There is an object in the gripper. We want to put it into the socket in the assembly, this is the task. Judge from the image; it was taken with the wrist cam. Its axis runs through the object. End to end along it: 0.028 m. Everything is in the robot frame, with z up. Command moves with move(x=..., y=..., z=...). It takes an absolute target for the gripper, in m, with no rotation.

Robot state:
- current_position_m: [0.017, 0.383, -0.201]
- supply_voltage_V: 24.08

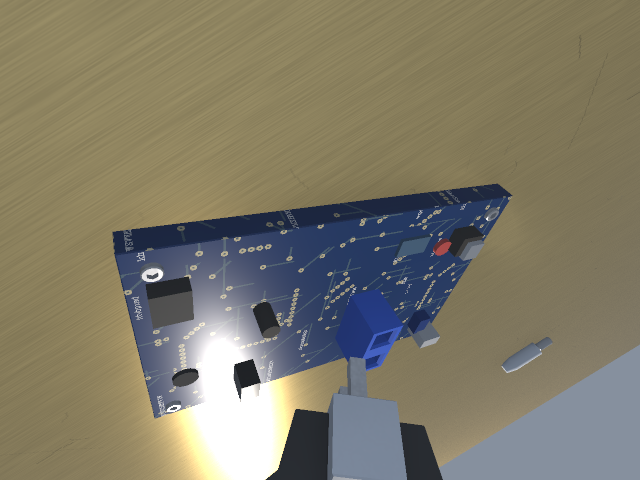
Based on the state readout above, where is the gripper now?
[0.017, 0.383, -0.201]
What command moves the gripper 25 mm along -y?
move(x=0.017, y=0.358, z=-0.201)
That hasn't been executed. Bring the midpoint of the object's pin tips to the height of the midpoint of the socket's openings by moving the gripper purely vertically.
move(x=0.017, y=0.383, z=-0.208)
